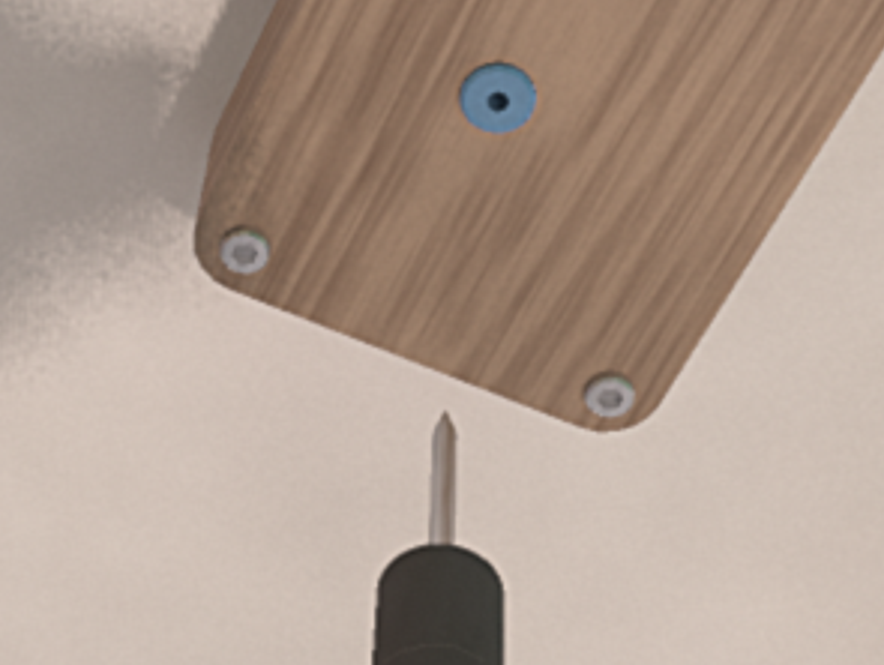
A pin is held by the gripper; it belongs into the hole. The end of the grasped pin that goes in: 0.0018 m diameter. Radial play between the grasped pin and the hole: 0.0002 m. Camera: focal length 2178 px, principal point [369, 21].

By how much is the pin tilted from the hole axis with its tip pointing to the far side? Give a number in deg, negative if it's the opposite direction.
1
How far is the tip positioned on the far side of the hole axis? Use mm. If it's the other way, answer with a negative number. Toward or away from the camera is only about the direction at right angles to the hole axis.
-2.6
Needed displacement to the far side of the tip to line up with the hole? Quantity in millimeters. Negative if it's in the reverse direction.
2.6
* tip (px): [445, 412]
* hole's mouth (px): [498, 101]
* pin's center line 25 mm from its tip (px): [438, 648]
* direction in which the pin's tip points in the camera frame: [0.05, -0.43, 0.90]
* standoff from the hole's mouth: 52.5 mm
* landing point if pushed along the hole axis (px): [445, 78]
